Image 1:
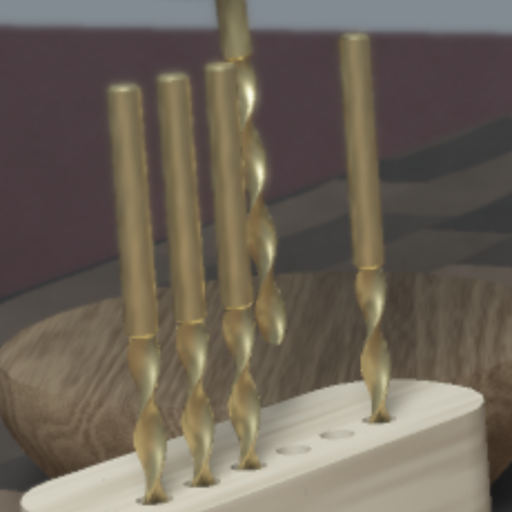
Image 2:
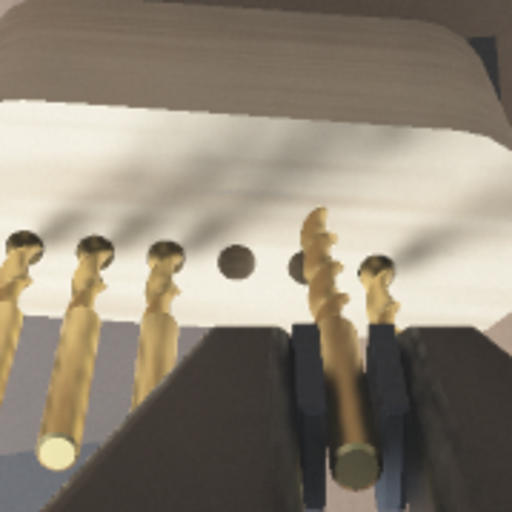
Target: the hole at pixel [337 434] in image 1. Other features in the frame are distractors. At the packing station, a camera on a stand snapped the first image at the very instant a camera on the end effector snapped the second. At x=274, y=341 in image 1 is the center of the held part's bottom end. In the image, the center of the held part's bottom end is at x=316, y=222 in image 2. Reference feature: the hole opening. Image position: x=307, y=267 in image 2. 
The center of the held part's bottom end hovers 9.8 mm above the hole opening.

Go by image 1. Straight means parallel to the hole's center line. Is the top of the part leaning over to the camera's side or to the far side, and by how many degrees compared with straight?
To the far side, 3.0 degrees.

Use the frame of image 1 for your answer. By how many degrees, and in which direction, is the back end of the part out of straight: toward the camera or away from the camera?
3.0°, away from the camera

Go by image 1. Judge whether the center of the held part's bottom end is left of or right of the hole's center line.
left

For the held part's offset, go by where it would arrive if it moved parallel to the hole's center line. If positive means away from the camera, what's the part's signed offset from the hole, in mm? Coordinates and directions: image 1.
+6 mm

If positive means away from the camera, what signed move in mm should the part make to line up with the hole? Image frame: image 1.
-6 mm

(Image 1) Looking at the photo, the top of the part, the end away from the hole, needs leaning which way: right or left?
right

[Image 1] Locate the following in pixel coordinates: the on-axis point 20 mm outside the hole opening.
x=325, y=260

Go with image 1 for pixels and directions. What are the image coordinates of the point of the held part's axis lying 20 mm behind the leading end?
x=252, y=168

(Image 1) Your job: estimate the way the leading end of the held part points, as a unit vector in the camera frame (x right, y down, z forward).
[0.13, 0.99, 0.08]

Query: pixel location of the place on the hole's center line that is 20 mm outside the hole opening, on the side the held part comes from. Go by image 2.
x=314, y=347

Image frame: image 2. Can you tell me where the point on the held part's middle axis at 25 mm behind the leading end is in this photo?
x=330, y=305

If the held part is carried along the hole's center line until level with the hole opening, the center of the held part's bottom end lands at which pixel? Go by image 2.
x=312, y=188

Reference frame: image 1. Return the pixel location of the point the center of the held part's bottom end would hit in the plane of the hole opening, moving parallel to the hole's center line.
x=280, y=425

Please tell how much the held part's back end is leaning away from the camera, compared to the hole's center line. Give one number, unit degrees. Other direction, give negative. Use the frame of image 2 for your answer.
-4.4

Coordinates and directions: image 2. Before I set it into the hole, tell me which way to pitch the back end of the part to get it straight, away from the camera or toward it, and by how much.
Away from the camera by 4.4°
